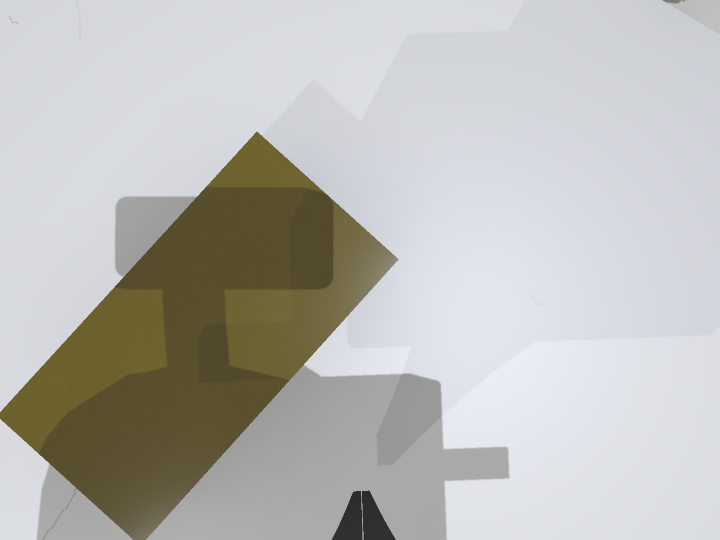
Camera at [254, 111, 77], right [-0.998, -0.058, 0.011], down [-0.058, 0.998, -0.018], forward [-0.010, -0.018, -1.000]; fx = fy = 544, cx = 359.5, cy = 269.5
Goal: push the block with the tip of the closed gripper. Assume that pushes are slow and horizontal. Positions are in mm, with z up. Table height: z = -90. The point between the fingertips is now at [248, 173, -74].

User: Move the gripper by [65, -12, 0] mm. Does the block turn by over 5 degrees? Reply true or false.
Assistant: true

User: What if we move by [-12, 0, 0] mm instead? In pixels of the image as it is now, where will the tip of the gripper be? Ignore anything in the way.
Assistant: [407, 508]

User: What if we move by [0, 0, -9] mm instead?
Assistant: [361, 492]
